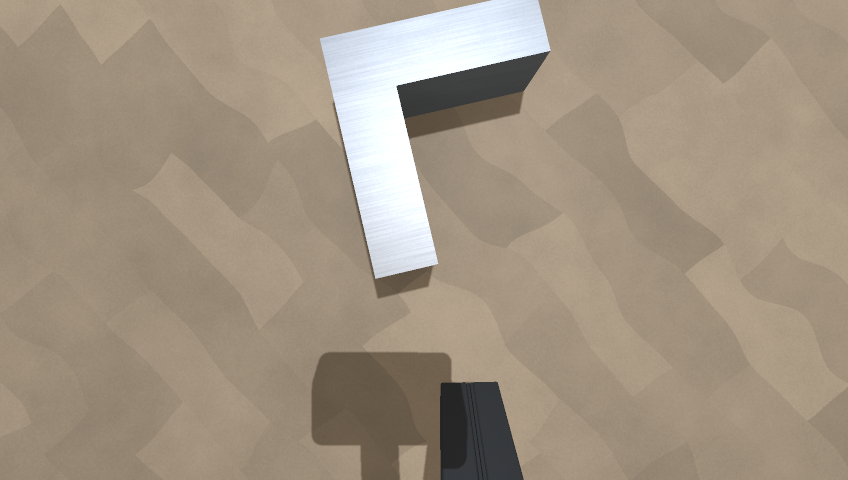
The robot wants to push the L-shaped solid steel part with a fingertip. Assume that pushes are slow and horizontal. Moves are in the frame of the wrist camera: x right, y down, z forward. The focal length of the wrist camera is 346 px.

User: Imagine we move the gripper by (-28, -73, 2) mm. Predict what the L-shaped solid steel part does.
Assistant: It slides, and turns clockwise by about 15° (seen from above).

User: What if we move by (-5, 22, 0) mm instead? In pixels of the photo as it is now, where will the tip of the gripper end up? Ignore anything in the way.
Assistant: (453, 454)

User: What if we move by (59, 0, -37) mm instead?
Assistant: (717, 458)

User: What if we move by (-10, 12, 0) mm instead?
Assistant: (440, 426)
